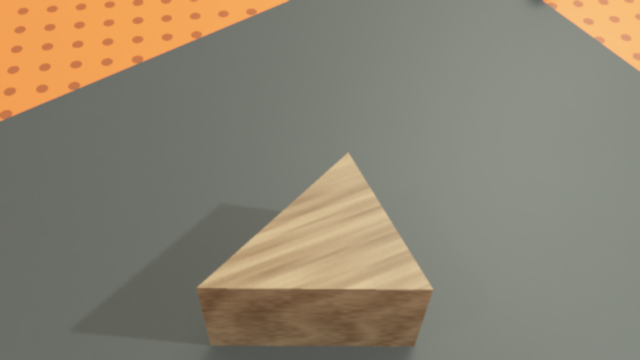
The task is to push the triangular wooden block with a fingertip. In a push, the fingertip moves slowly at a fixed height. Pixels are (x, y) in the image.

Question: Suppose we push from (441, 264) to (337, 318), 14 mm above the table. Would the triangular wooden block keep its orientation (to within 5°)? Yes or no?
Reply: No
